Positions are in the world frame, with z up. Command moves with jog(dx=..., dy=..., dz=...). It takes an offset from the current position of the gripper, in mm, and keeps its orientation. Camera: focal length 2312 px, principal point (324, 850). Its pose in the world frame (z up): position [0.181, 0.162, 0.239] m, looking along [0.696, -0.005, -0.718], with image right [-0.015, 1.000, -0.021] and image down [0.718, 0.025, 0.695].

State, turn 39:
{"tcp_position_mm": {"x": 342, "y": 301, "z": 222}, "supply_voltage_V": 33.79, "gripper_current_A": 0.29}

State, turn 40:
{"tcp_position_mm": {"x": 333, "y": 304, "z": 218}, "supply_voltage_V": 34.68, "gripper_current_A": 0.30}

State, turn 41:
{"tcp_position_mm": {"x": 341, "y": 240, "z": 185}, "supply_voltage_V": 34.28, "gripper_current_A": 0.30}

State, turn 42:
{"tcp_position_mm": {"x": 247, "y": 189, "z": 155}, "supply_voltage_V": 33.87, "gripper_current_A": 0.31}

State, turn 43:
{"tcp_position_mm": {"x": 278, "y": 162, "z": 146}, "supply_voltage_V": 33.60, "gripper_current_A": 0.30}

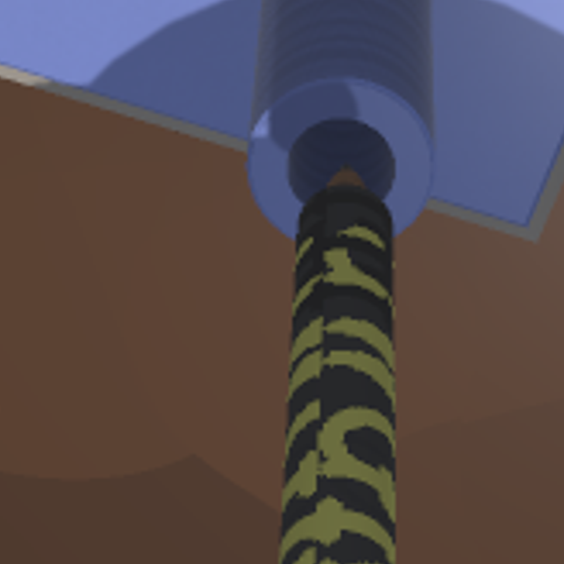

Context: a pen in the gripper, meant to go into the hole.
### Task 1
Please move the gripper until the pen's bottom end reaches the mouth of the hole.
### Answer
jog(dx=1, dy=0, dz=-1)

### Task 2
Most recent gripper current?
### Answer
0.30 A

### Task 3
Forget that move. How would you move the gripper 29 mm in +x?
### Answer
jog(dx=29, dy=0, dz=0)

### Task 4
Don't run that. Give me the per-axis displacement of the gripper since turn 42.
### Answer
{"x": 31, "y": -27, "z": -9}
